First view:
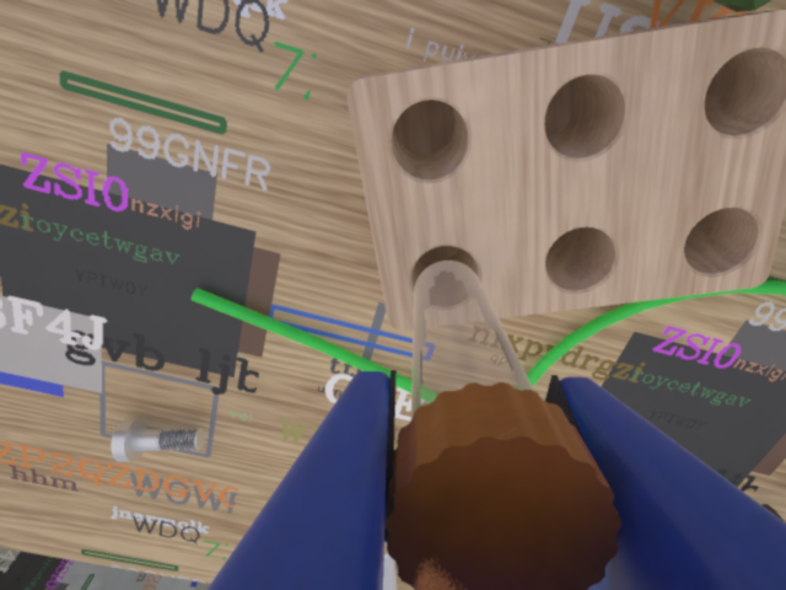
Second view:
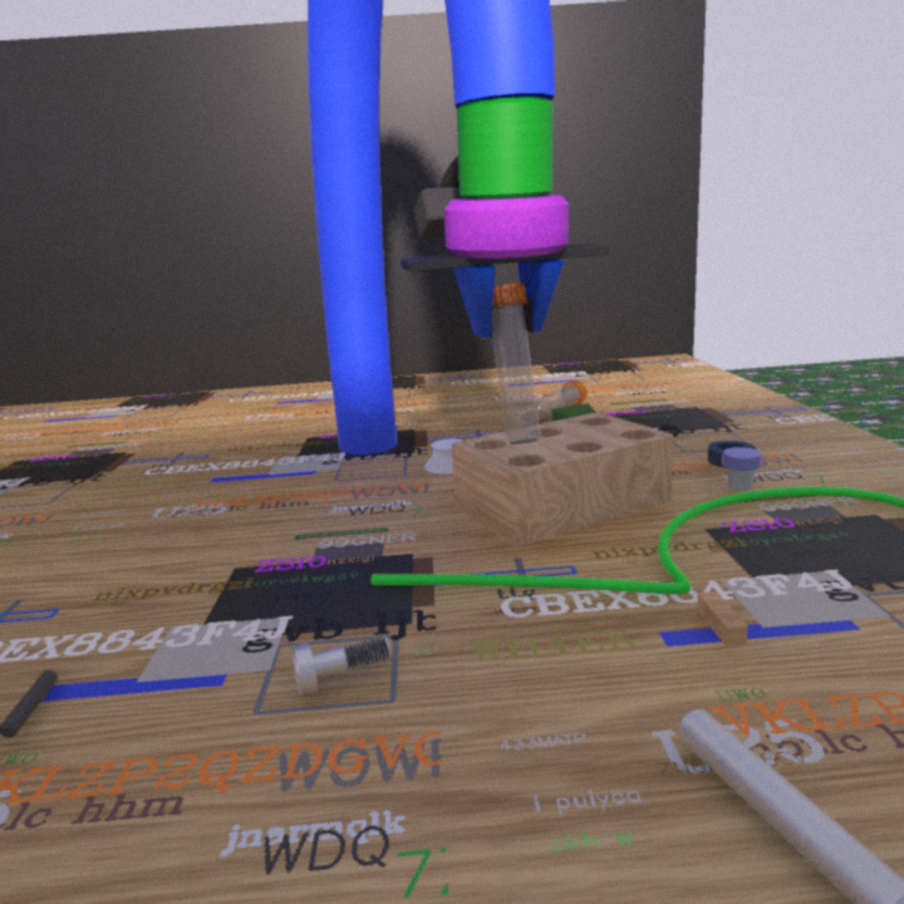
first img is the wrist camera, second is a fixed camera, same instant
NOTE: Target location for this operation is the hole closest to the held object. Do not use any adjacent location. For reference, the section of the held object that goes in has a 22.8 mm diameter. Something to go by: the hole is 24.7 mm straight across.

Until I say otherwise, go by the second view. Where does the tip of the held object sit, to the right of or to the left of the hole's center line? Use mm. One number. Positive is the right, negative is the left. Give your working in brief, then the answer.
Leading end at (524, 441), hole at (526, 460)
Gap along the axis ≈ 13.3 mm
Pushed straight in, it lands at (524, 459)
Its miss has a component of 1.1 px to the left
Scale that way ≈ 1.48 px/mm
Offset = 1.1 / 1.48 = 0.7 mm
Answer: -0.7
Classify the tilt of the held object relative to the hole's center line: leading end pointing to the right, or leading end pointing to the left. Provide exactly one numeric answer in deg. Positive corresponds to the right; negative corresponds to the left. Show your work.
Leading end at (524, 441)
50 mm back along its center line: (513, 367)
If it were straight, that would be at (521, 367)
The difference has a component of 7.4 px to the left
At about 1.53 px/mm, that's 7.4 / 1.53 = 4.8 mm
Its back end leans asin(4.8 / 50) = 6° that way, so its leading end points to the right
Answer: 6
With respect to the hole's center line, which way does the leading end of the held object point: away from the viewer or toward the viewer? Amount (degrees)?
9° toward
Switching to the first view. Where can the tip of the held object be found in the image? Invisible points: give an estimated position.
(447, 292)
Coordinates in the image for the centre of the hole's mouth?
(445, 278)
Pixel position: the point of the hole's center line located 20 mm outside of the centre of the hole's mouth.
(450, 304)
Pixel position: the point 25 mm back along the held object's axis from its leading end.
(453, 318)
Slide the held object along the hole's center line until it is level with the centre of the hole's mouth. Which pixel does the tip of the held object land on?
(444, 276)
